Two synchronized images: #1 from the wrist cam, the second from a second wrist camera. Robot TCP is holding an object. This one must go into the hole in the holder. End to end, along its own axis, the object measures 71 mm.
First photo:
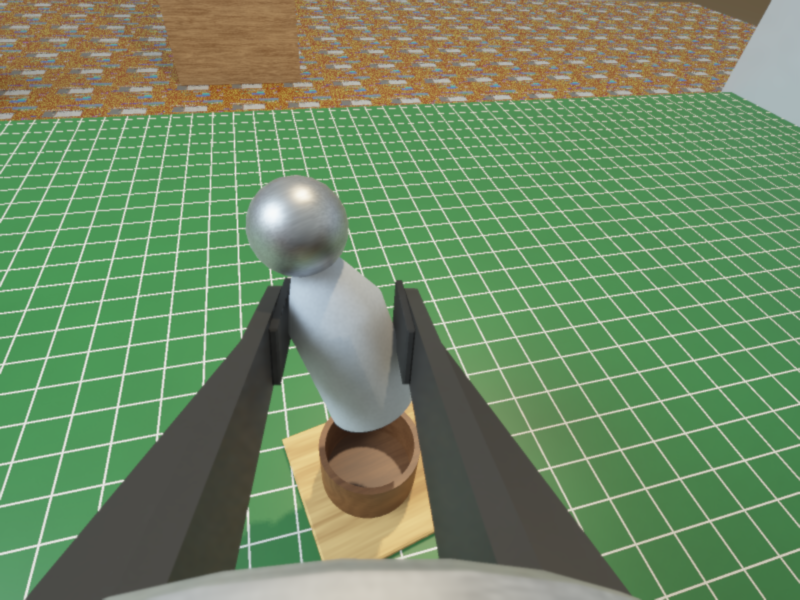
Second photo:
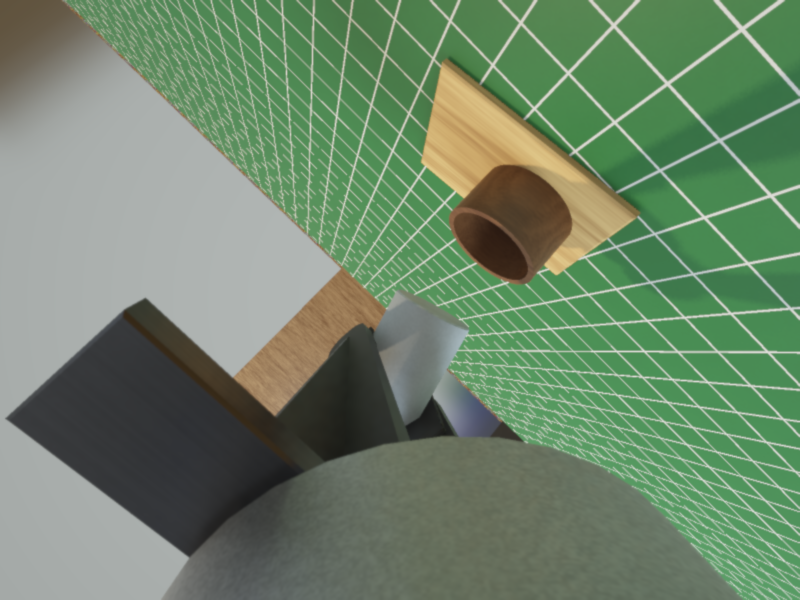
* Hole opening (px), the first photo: [370, 443]
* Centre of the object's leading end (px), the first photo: [372, 398]
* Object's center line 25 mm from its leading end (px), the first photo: [345, 335]
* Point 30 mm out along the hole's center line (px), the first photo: [372, 396]
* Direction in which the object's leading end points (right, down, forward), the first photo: [0.28, 0.82, 0.50]
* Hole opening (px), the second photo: [489, 247]
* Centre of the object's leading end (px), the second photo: [433, 308]
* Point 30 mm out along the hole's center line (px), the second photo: [433, 309]
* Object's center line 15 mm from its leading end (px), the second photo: [412, 347]
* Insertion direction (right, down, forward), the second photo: [0.67, -0.71, 0.22]
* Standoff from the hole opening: 30 mm
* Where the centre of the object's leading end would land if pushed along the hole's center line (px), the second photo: [489, 246]
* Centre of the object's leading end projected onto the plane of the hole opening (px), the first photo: [370, 444]

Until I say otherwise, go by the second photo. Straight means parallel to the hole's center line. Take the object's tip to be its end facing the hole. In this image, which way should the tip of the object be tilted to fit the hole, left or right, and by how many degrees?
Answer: Right, 13 degrees

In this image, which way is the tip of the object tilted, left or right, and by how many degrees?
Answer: Left, 13 degrees

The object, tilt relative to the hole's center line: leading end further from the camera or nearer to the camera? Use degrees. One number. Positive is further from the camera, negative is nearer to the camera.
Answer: -21

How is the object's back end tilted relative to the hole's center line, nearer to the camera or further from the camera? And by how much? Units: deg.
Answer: 21° further

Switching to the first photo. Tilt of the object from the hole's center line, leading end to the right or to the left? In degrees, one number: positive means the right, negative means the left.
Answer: 20

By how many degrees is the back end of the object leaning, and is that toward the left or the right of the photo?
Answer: 20°, toward the left.
